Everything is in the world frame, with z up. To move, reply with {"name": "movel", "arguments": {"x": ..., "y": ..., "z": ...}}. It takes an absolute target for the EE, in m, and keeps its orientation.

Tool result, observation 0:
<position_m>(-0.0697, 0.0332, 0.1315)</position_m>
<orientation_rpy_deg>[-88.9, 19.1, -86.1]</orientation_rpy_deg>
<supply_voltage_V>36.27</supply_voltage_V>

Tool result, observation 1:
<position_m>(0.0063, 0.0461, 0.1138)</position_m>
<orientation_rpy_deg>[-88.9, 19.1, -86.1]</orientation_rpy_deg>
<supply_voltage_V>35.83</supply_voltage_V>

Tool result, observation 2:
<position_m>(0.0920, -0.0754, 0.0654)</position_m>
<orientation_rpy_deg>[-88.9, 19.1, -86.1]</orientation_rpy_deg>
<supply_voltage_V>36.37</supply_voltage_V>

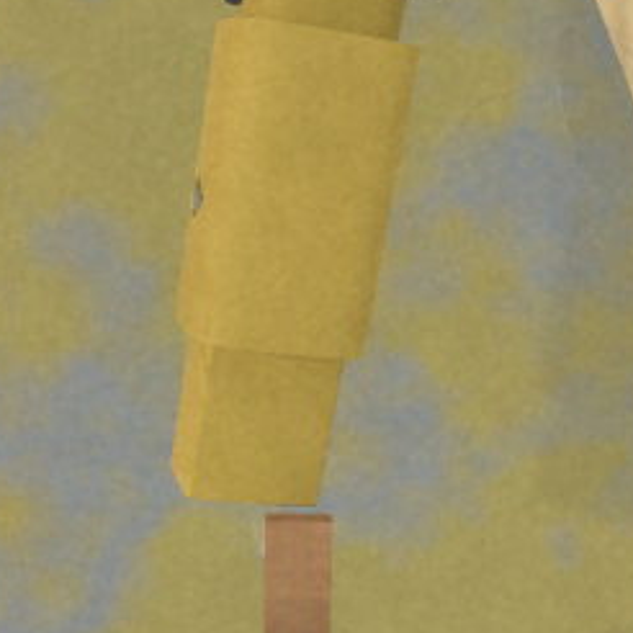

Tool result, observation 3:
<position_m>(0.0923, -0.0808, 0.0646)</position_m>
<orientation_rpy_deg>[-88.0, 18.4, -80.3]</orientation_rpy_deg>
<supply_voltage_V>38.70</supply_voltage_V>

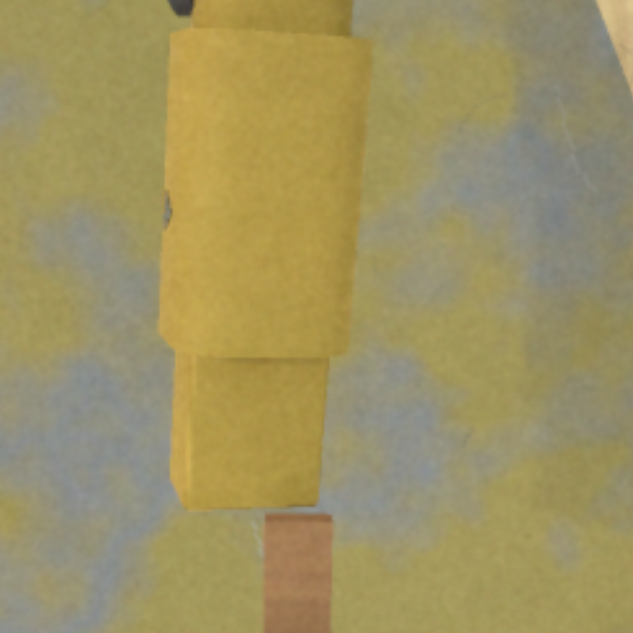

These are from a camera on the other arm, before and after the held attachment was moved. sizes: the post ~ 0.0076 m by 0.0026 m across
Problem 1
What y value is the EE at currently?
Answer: -0.0808 m
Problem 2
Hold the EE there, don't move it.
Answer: {"name": "movel", "arguments": {"x": 0.0923, "y": -0.0808, "z": 0.0646}}
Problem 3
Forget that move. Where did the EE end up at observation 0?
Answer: (-0.0697, 0.0332, 0.1315)
